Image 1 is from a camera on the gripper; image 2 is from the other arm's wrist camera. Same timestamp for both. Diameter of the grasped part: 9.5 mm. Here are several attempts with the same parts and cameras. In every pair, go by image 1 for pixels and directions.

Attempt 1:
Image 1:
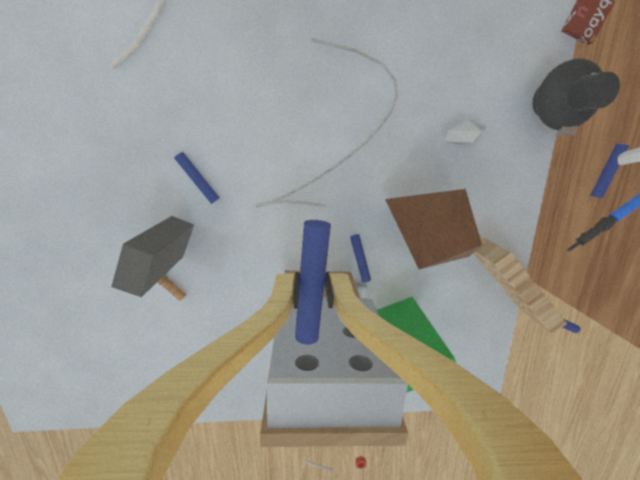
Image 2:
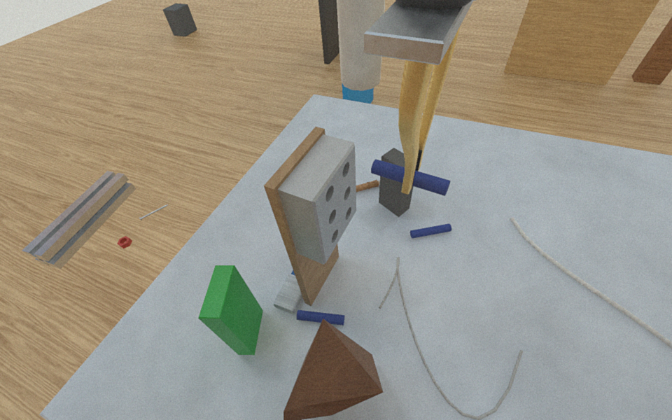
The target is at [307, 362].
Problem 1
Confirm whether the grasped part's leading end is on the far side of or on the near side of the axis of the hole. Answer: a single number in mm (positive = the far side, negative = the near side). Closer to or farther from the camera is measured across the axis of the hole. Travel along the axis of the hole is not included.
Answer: -9.5
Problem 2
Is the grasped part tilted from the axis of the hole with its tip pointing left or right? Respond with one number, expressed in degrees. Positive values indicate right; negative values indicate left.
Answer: -3
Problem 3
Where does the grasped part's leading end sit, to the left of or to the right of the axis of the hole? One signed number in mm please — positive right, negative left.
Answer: -0.6
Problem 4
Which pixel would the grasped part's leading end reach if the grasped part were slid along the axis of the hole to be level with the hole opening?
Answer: [305, 377]
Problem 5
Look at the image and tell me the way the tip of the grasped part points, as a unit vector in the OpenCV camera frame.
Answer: [-0.09, 0.94, 0.34]
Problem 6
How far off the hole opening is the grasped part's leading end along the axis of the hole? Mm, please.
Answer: 19.9 mm

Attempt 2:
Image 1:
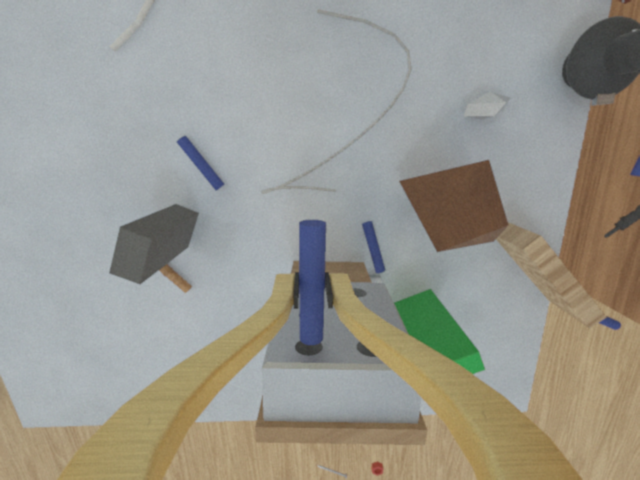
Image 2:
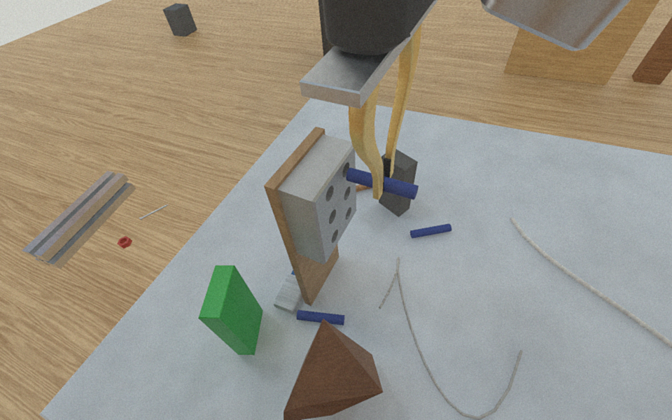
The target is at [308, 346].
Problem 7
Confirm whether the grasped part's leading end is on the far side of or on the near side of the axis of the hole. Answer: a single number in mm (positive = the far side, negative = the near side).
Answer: 2.4
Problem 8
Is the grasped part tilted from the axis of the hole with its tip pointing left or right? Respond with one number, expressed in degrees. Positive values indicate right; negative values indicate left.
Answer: 0
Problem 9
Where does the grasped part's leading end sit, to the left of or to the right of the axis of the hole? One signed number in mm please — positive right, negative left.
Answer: 1.0
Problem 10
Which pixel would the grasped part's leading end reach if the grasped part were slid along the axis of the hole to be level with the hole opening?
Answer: [311, 343]
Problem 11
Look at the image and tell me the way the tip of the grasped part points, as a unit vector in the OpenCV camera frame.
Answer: [-0.02, 0.94, 0.34]
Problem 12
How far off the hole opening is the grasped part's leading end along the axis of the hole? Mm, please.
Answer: 2.5 mm

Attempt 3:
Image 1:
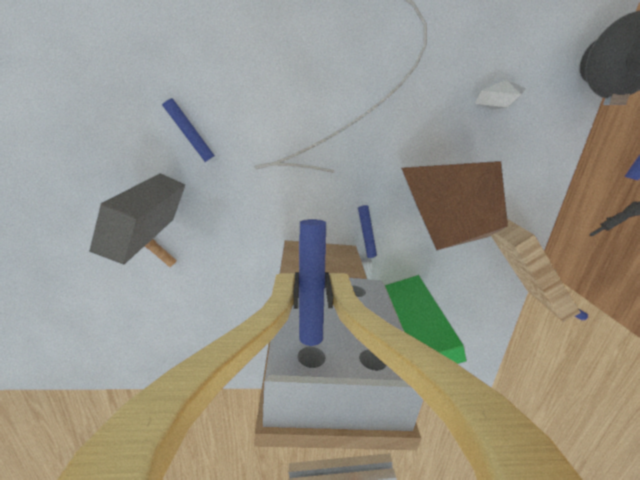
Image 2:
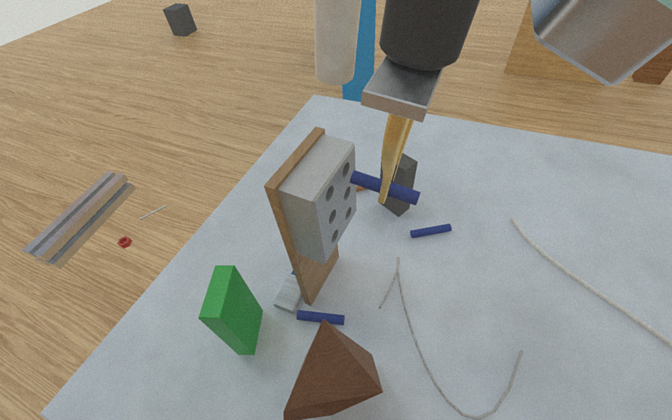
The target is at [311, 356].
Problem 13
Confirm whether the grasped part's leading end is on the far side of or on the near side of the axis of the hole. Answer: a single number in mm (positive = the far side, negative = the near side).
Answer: 5.2
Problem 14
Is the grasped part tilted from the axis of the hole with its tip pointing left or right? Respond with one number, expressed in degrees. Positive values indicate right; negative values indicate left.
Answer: 5
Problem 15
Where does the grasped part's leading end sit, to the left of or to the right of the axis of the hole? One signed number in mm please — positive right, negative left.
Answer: -1.0
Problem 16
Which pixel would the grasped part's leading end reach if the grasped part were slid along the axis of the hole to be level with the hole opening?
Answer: [310, 346]
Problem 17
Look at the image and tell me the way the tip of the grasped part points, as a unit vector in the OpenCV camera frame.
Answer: [-0.02, 0.95, 0.31]
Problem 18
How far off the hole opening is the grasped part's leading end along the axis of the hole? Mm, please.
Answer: 4.3 mm

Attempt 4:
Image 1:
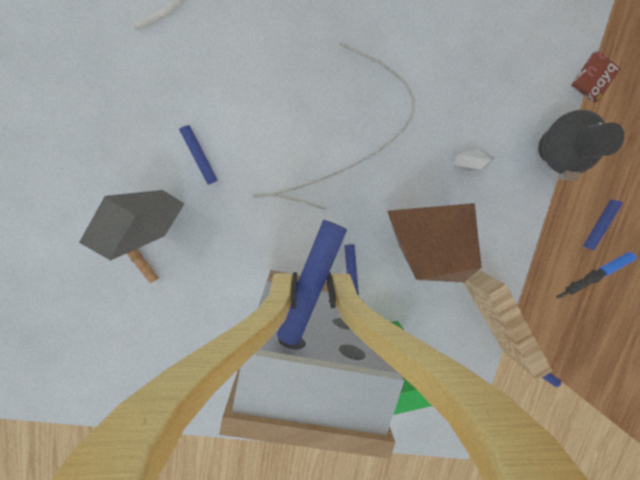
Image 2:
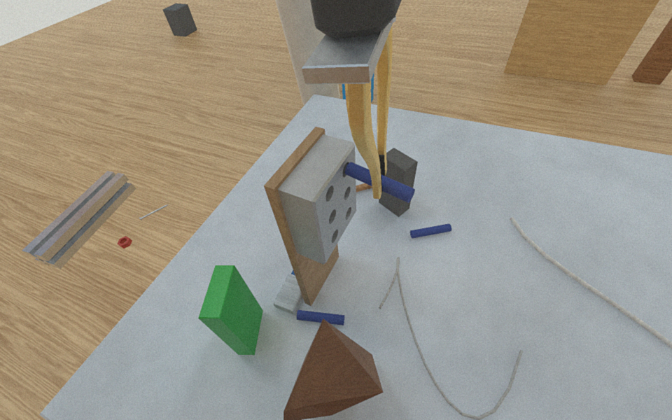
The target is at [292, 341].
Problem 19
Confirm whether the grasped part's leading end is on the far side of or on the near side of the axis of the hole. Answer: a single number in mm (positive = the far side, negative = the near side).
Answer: -0.4
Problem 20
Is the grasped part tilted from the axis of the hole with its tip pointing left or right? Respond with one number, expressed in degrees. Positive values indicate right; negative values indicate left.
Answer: -9
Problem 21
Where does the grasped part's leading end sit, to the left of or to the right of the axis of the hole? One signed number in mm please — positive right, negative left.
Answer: -1.7
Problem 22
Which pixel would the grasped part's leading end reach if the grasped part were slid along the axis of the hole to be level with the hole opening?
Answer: [287, 340]
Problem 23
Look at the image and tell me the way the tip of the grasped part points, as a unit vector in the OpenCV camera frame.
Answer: [-0.37, 0.91, 0.19]
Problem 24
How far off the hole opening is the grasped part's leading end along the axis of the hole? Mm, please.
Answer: 1.5 mm

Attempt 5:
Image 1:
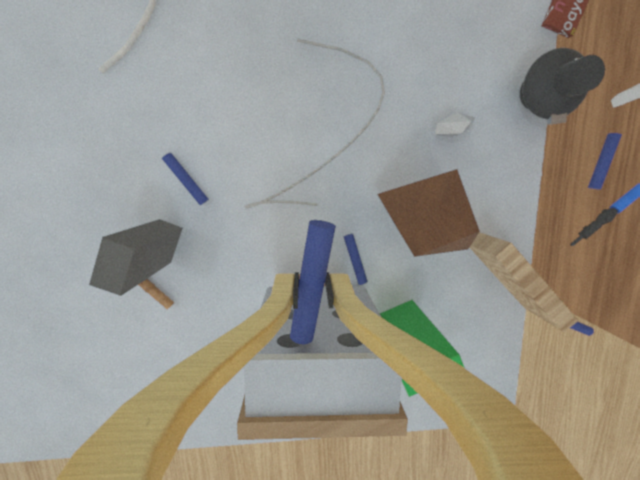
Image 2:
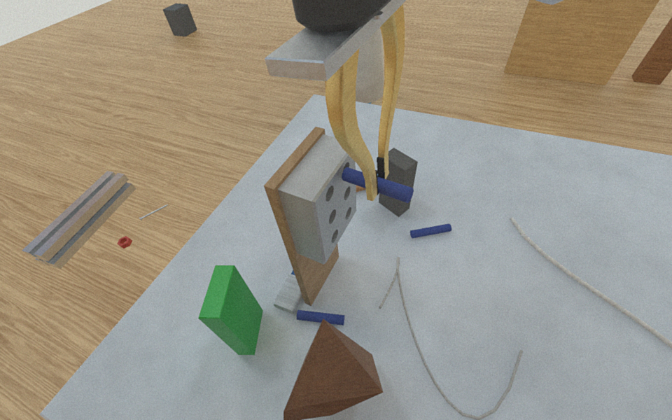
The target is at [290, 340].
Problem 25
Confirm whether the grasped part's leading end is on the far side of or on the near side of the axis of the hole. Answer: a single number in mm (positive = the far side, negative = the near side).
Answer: -0.7
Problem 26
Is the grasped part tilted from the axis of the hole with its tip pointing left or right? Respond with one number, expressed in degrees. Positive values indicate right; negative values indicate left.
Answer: -8
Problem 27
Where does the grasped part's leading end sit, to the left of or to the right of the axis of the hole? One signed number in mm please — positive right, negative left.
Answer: 4.5
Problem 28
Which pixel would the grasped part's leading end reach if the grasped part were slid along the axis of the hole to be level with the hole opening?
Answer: [301, 341]
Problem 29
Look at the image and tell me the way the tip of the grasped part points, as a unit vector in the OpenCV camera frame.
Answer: [-0.17, 0.92, 0.34]
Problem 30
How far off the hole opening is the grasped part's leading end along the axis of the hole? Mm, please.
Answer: 2.0 mm

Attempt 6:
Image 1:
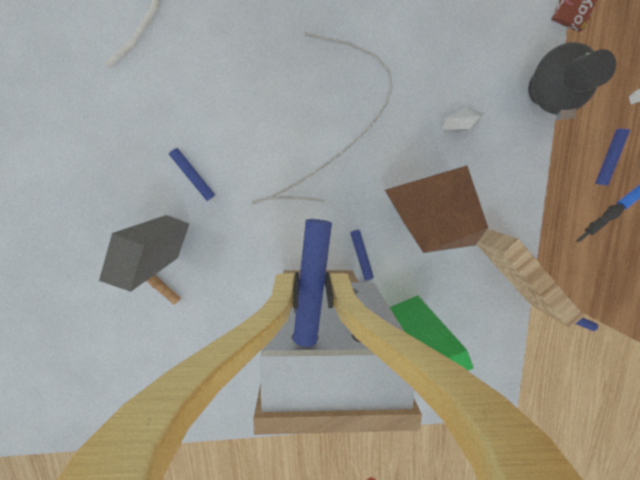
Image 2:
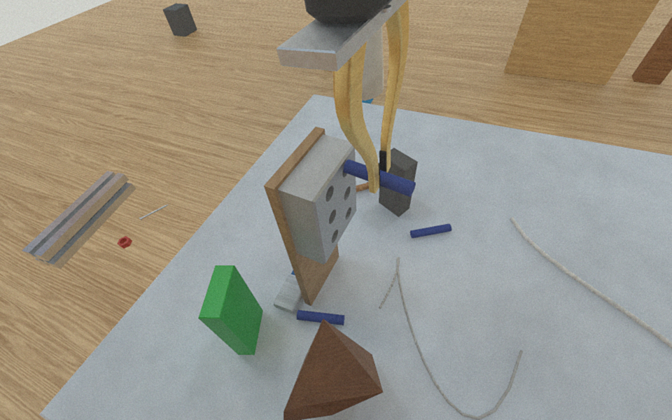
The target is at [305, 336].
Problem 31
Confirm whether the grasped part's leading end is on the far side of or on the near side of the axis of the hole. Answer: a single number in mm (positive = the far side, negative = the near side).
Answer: -3.7
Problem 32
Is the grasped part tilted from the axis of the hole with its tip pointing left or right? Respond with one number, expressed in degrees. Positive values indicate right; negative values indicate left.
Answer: -6
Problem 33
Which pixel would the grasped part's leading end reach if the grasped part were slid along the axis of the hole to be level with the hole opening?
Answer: [305, 341]
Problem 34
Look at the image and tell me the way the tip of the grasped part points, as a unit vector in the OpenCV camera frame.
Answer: [-0.12, 0.96, 0.26]
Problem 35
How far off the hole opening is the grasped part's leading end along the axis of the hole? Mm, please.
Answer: 0.9 mm
